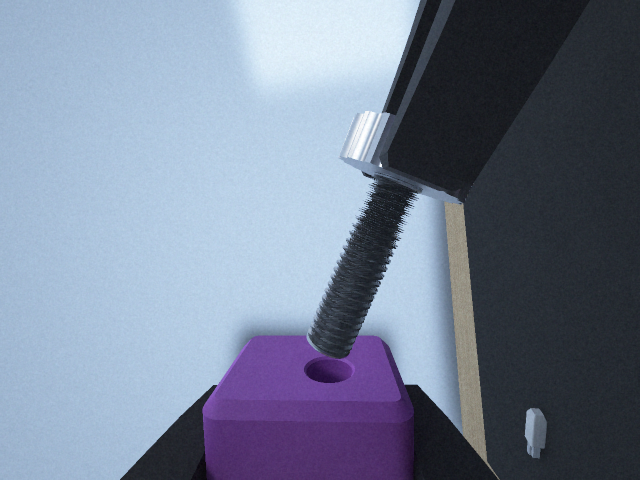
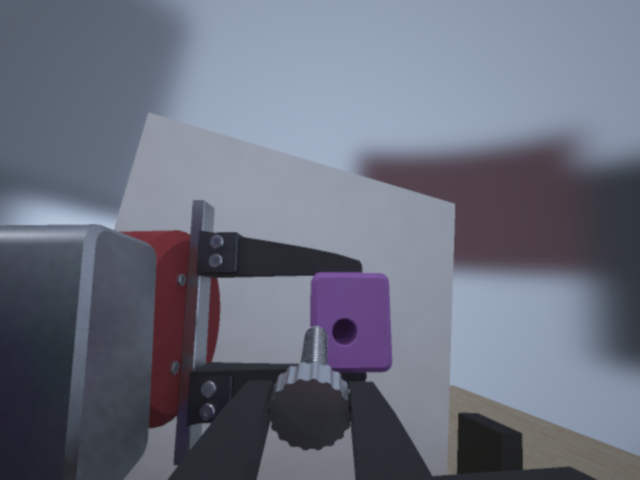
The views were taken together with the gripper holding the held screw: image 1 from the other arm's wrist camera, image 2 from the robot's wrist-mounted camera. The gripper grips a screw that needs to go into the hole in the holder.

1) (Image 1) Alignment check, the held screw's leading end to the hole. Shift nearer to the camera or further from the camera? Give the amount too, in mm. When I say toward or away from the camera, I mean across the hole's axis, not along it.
11.3 mm further
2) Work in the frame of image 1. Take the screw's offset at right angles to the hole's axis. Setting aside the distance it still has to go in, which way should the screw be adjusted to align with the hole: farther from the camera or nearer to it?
Farther
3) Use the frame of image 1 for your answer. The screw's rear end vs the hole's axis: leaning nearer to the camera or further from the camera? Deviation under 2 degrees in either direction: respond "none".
nearer
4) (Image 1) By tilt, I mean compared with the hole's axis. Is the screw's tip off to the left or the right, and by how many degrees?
The left, 23°
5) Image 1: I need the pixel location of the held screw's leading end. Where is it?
(327, 344)
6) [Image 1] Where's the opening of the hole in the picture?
(329, 368)
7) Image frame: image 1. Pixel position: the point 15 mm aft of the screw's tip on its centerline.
(362, 263)
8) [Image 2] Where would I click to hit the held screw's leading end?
(316, 336)
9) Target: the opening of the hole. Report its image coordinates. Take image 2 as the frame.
(344, 332)
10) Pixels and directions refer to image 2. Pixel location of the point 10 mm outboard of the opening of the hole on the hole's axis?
(348, 335)
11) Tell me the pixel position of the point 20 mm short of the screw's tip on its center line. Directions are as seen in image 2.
(312, 373)
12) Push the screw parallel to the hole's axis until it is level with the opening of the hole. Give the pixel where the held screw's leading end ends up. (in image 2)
(314, 332)
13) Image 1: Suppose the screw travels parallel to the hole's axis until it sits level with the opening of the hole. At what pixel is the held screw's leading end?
(328, 403)
